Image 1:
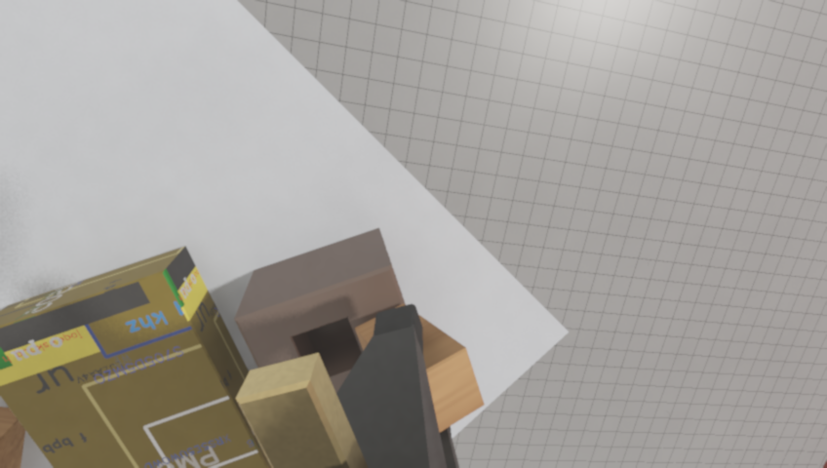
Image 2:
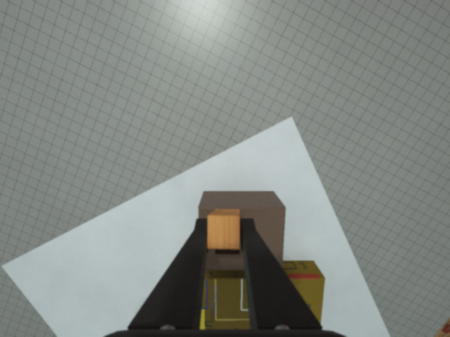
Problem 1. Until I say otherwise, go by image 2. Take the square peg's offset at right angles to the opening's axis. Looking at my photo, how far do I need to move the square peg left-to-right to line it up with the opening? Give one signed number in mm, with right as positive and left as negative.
-0.7 mm
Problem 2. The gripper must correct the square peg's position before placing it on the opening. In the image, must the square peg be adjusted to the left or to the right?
To the left
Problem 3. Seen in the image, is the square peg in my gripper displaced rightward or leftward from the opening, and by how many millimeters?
Rightward, 0.7 mm
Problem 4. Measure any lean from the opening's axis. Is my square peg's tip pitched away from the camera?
Yes.
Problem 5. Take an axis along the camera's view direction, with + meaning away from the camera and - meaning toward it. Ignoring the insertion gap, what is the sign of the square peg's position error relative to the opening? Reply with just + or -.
-
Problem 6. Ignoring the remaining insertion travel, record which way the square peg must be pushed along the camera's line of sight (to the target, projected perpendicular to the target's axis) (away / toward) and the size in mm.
Away, 20.5 mm
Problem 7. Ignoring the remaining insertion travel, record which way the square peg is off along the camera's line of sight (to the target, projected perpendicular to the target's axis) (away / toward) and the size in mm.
Toward, 20.5 mm
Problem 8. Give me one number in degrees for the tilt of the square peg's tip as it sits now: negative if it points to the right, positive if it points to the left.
-3°
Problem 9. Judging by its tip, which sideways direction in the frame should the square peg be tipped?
Left
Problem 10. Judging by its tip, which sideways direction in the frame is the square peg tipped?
Right
